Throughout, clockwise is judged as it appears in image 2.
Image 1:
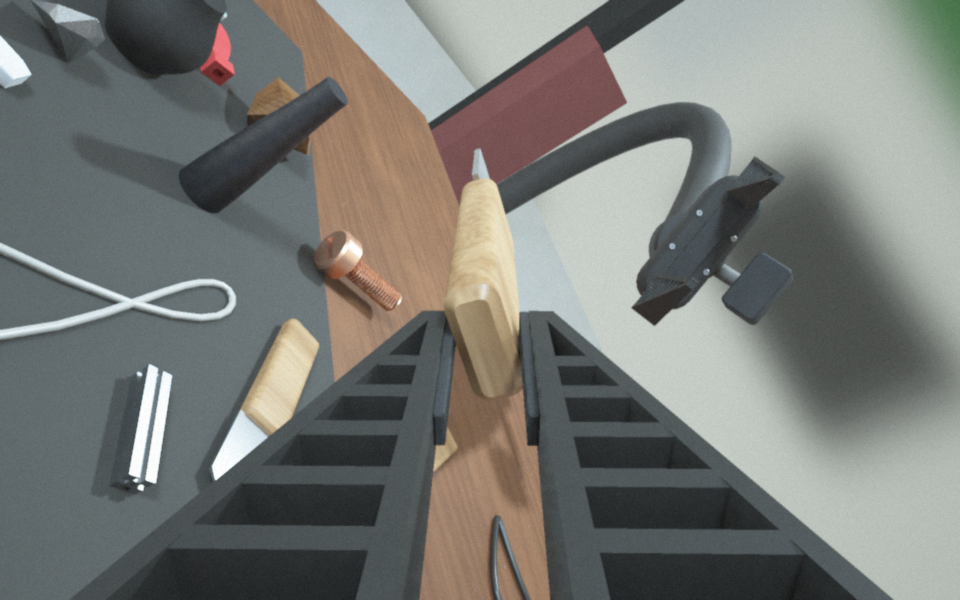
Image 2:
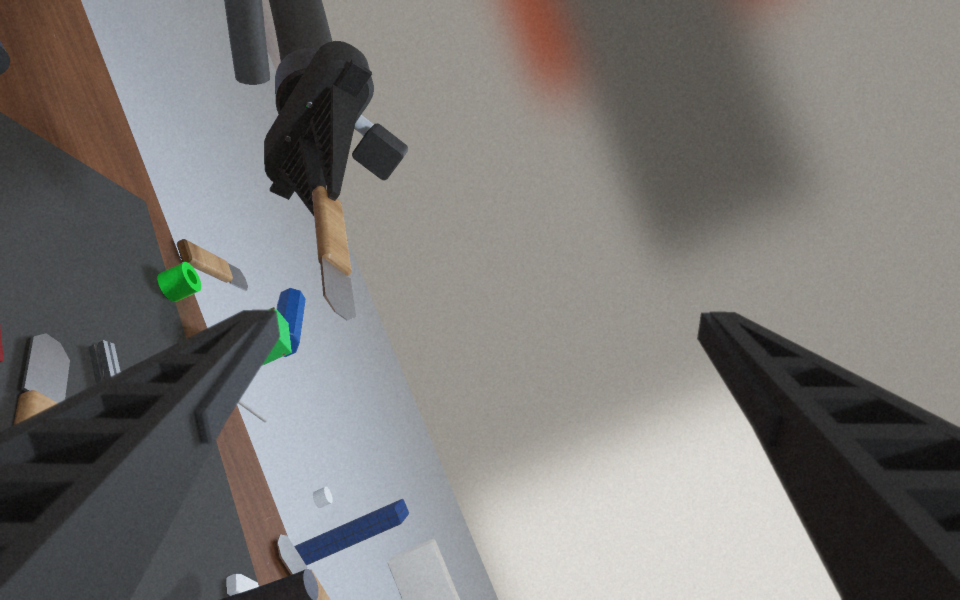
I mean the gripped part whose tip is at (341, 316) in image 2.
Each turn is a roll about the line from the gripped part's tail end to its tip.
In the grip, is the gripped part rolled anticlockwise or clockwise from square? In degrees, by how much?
clockwise, 16°
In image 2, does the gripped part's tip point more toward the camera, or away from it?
toward
